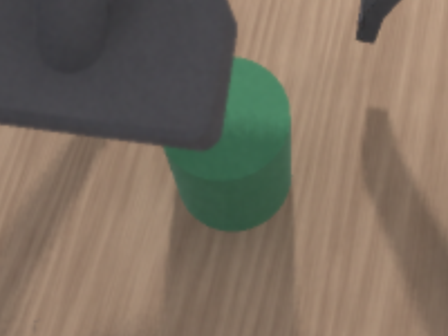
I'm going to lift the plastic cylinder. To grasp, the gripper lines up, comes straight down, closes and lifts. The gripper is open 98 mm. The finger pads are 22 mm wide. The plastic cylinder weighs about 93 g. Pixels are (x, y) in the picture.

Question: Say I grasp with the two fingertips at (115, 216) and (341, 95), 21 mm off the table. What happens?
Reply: It's held firmly, and lifts cleanly.
